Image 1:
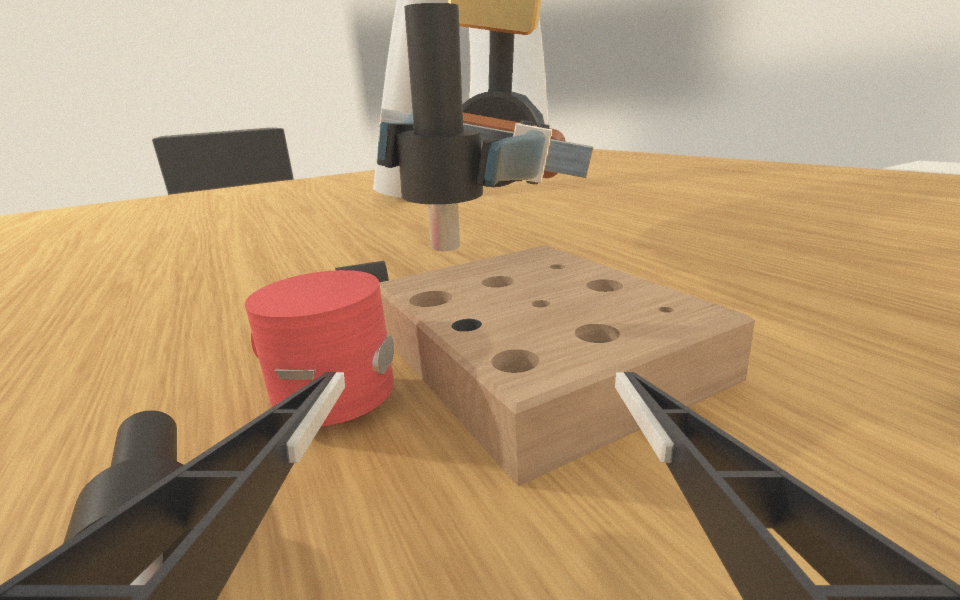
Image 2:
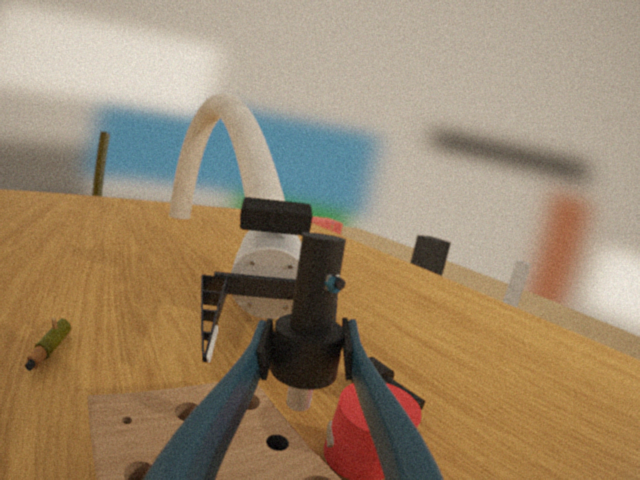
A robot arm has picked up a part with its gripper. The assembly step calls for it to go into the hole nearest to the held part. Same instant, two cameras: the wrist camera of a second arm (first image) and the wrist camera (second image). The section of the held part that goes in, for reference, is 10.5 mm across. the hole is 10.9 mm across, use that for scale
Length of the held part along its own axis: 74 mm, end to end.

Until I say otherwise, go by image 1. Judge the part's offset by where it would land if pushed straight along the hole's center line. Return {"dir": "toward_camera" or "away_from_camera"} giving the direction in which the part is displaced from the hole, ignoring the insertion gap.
{"dir": "away_from_camera"}
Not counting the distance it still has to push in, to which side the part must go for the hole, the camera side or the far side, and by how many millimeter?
To the camera side, 2.3 mm.
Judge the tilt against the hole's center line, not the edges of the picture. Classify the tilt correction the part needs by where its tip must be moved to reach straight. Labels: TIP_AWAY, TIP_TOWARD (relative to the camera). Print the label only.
TIP_TOWARD
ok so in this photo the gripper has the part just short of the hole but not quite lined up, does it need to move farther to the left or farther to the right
farther to the right
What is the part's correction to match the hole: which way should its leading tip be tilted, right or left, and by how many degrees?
Right, 2 degrees
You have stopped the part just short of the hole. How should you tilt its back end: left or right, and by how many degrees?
Left, 2°
